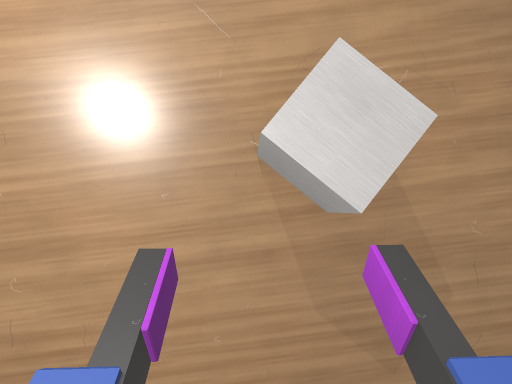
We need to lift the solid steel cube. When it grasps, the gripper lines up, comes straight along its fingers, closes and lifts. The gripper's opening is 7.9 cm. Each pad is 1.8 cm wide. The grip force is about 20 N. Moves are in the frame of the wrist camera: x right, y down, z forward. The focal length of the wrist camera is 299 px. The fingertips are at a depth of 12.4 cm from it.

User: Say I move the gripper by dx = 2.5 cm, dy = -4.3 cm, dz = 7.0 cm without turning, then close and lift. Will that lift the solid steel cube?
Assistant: No

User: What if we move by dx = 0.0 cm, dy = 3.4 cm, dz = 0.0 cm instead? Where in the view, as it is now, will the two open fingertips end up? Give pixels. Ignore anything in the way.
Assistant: (175, 345) and (365, 340)

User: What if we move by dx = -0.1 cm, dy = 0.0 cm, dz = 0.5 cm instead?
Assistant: (177, 260) and (359, 257)

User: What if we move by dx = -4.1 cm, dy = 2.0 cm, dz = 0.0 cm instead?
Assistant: (75, 311) and (267, 307)

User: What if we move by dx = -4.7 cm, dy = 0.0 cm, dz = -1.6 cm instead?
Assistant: (31, 274) and (252, 270)

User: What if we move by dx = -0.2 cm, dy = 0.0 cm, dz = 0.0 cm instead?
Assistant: (170, 263) and (360, 260)

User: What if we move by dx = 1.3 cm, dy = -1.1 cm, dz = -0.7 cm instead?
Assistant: (204, 239) and (405, 236)

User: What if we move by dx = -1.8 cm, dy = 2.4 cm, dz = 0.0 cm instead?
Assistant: (131, 321) and (322, 317)
